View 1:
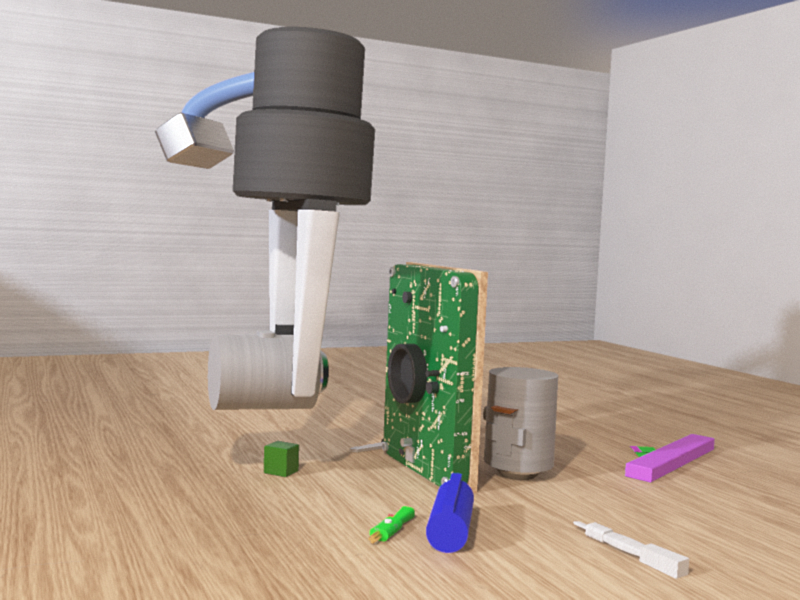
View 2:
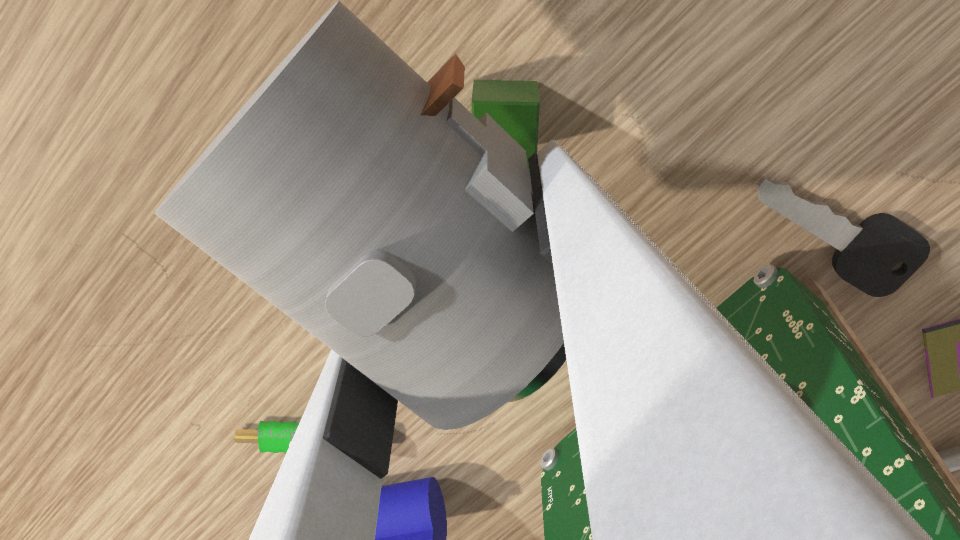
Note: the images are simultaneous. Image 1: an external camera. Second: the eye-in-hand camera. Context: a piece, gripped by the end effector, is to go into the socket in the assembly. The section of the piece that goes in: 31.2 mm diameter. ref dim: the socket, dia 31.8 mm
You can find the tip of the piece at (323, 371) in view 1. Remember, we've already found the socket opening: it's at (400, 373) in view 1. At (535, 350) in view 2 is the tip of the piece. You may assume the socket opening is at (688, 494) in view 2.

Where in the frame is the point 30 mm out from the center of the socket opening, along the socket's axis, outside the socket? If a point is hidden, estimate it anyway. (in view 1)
(357, 375)
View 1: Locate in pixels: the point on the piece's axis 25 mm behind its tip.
(283, 371)
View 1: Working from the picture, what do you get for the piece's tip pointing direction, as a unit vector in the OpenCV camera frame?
[0.92, 0.03, 0.38]
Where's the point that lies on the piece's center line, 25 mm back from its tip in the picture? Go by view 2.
(438, 268)
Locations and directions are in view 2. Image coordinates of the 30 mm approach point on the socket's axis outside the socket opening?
(584, 419)
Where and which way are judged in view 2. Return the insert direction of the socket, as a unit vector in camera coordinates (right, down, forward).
[0.76, 0.57, 0.30]
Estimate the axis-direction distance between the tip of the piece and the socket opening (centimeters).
4.96
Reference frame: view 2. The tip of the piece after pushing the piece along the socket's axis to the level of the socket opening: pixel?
(715, 482)
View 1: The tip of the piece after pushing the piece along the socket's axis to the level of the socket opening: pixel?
(395, 368)
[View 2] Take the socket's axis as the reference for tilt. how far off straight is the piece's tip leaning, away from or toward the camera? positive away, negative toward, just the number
+4°
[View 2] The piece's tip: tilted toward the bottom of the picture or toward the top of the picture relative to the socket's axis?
down
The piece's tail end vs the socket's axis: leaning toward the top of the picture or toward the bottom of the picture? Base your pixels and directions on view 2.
up
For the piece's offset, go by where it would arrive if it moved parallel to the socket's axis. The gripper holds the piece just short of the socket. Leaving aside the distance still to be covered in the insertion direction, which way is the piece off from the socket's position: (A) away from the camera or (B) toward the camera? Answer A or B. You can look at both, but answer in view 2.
B
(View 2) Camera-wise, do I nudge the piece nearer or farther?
farther
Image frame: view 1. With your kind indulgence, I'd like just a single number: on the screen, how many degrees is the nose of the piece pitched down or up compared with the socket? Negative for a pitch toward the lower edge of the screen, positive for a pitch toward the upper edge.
-3°
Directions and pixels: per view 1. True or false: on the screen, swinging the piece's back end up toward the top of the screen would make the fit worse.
True
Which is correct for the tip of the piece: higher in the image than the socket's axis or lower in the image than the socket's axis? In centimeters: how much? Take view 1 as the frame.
0.35 cm higher
